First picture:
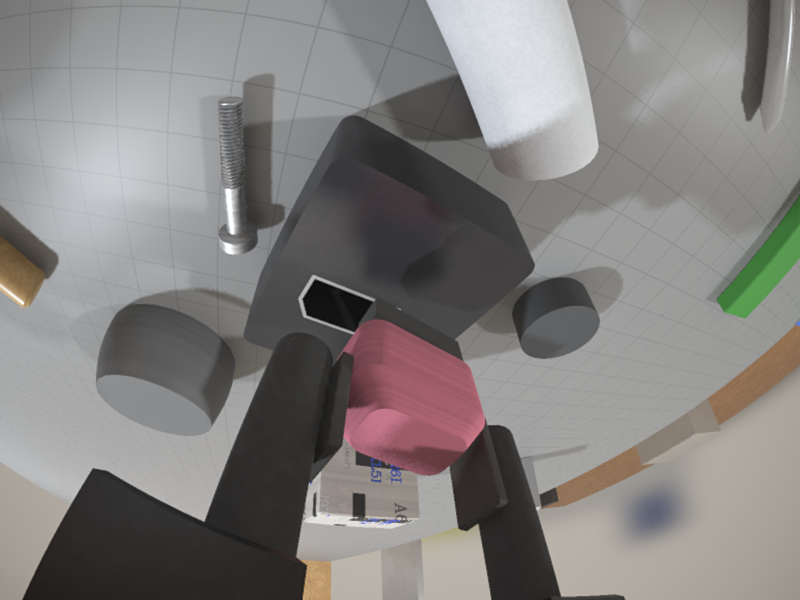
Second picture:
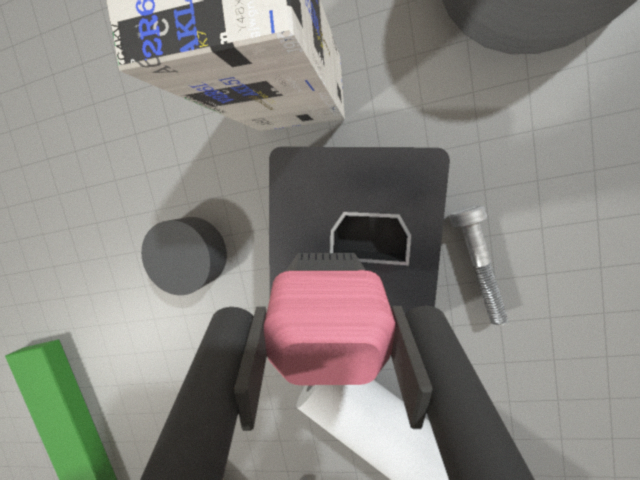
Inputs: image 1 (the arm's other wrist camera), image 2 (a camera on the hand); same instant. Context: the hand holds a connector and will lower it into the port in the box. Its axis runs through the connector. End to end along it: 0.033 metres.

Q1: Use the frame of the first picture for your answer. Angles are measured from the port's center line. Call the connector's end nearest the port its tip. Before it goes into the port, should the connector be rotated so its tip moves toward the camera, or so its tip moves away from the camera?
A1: It should be rotated so its tip moves toward the camera.
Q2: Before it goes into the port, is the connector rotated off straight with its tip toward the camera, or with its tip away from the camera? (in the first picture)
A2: It's rotated with its tip away from the camera.
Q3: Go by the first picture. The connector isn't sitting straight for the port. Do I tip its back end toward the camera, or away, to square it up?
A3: Away
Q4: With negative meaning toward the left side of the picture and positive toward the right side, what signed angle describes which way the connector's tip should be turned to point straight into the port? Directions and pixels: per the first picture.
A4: -2°
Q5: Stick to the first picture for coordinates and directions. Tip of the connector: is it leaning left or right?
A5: Right.
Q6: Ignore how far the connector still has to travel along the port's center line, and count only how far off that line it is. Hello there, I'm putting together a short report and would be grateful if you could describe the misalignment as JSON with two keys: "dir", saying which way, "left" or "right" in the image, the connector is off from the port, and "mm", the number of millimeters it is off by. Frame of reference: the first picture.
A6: {"dir": "right", "mm": 14.5}
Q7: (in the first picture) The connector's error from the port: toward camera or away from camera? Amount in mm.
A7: Toward camera, 2.1 mm.
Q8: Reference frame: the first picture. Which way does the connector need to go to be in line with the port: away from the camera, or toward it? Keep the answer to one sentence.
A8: It needs to go away from the camera.
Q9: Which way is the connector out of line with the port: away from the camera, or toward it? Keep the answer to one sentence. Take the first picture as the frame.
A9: It is out of line toward the camera.
